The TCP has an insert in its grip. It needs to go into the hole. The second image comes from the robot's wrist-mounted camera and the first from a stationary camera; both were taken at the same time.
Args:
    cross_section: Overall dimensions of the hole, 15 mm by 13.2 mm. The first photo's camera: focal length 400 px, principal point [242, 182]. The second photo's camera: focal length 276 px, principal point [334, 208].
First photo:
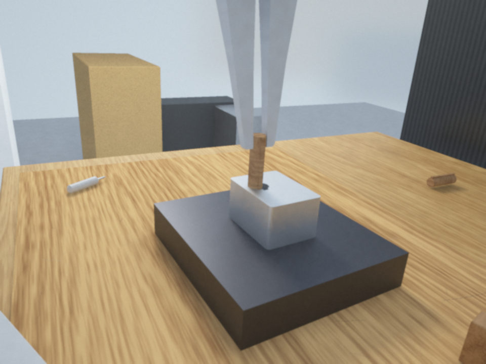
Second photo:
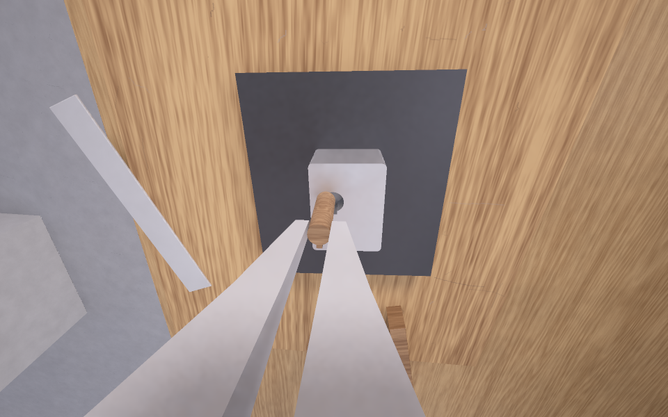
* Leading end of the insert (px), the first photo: [255, 186]
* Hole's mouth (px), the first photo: [260, 185]
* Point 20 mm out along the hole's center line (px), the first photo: [262, 161]
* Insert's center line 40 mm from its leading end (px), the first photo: [258, 135]
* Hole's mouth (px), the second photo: [333, 202]
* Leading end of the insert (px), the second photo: [325, 200]
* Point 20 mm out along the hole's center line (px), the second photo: [330, 217]
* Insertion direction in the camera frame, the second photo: [0.06, -0.44, 0.90]
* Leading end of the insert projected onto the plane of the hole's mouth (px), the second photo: [325, 200]
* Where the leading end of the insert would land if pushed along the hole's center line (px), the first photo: [254, 186]
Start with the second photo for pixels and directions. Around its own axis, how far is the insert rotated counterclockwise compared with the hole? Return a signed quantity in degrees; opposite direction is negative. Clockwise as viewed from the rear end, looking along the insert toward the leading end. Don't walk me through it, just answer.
-1
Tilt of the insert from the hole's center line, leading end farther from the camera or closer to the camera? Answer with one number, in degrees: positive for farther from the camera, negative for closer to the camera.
0
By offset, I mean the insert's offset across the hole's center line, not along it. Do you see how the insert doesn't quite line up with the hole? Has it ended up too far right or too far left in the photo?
It's ended up too far left.
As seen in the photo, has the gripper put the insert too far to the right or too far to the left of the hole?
It has put it too far to the left.
